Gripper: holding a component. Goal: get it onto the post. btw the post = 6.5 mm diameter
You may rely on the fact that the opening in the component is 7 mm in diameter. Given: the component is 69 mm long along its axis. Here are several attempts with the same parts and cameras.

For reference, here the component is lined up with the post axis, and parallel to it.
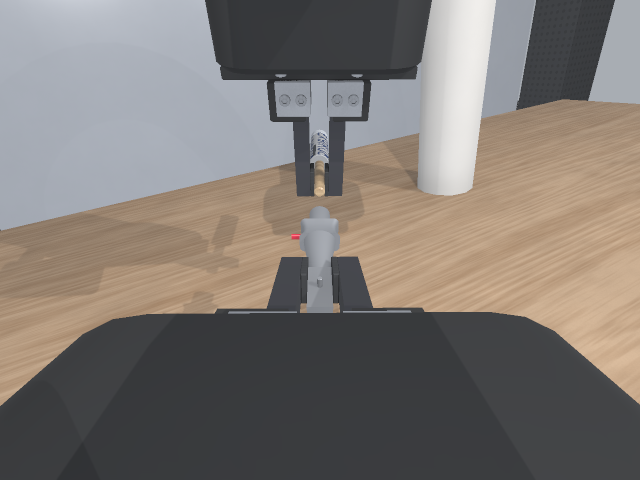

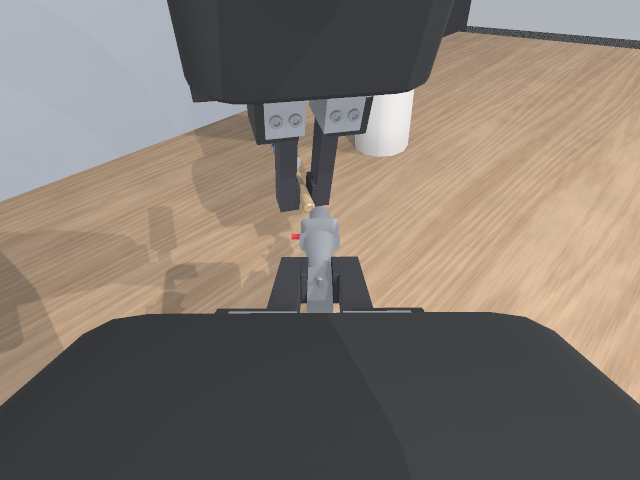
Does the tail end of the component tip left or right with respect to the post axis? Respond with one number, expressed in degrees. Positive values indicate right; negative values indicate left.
-12.6

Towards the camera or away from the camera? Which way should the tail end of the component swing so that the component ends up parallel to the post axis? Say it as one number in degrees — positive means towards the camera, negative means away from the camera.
-16.6

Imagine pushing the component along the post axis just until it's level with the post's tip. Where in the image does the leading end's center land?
(316, 208)

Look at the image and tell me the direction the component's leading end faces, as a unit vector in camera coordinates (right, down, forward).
[-0.01, -0.56, 0.83]

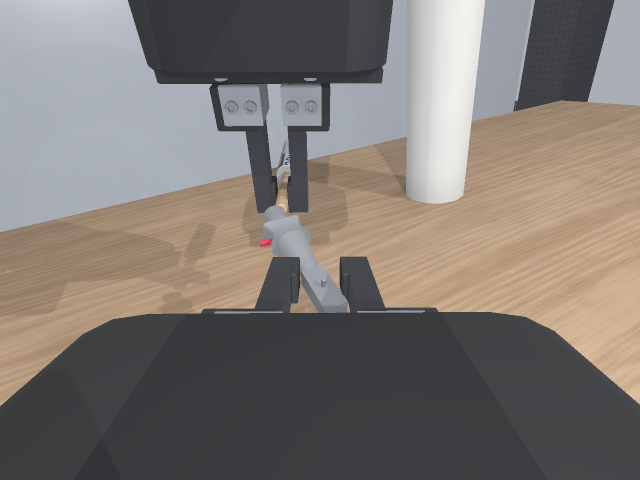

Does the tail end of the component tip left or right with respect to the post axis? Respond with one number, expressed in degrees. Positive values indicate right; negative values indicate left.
25.3

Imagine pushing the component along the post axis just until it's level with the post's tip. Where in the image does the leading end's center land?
(274, 208)

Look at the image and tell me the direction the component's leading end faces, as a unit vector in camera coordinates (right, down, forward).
[-0.43, -0.56, 0.71]

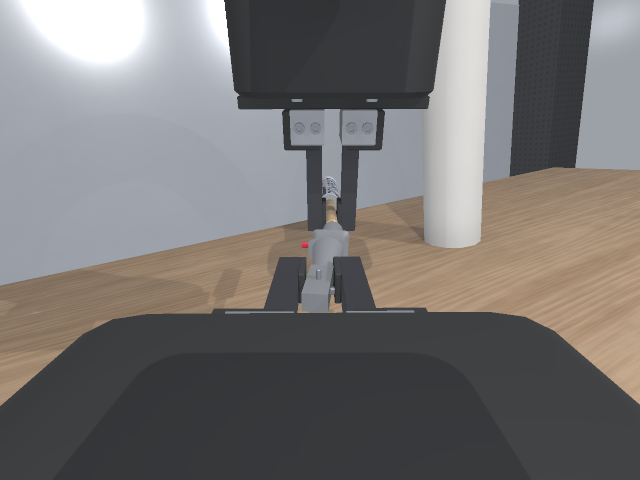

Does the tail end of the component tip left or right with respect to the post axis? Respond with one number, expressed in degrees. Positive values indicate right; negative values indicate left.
-7.4

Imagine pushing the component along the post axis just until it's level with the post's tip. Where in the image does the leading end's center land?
(332, 224)

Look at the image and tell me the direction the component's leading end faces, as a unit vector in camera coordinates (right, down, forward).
[0.12, -0.38, 0.92]

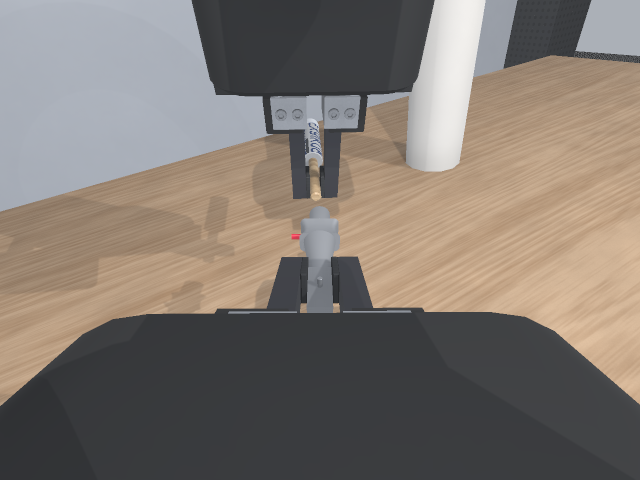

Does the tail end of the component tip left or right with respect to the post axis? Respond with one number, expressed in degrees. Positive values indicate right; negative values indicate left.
-2.6

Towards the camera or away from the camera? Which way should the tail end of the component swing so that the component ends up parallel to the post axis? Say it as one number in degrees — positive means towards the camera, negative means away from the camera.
-8.0

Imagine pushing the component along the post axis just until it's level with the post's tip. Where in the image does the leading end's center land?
(316, 185)

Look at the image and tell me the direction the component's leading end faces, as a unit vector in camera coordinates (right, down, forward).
[-0.01, -0.56, 0.83]

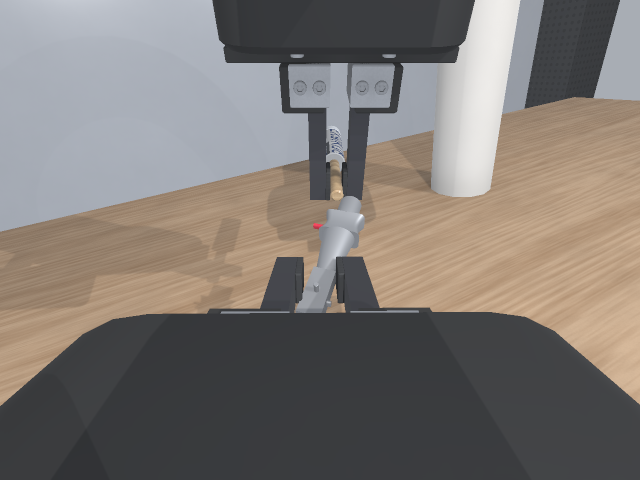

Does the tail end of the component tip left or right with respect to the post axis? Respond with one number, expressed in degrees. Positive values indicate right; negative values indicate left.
-18.4

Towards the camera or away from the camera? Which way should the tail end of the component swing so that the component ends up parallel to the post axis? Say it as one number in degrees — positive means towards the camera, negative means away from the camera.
7.6

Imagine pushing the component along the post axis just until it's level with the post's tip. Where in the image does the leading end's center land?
(350, 200)

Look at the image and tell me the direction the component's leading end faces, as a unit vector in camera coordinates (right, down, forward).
[0.29, -0.67, 0.68]

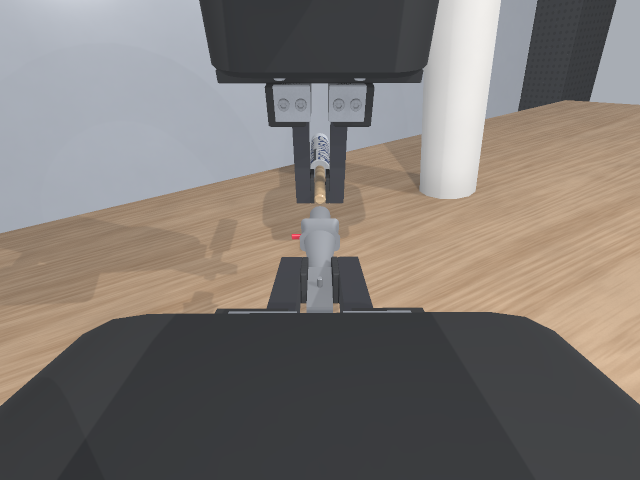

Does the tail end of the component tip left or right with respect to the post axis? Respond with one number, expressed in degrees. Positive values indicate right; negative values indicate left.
-0.2

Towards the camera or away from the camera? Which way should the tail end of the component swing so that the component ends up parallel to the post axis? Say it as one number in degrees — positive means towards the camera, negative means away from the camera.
0.0

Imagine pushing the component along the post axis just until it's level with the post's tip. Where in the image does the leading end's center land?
(319, 200)

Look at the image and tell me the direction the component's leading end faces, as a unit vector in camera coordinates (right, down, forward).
[0.00, -0.56, 0.83]

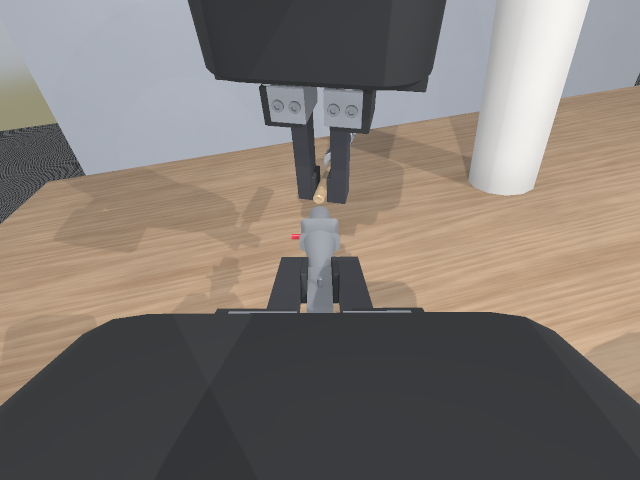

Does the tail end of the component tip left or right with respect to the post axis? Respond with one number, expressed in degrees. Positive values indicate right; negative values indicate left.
10.3

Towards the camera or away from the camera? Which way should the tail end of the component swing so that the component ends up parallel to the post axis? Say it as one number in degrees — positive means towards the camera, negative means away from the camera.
-11.2

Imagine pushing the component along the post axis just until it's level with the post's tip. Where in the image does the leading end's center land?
(324, 200)

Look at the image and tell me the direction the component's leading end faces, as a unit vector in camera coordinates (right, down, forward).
[-0.01, -0.56, 0.83]
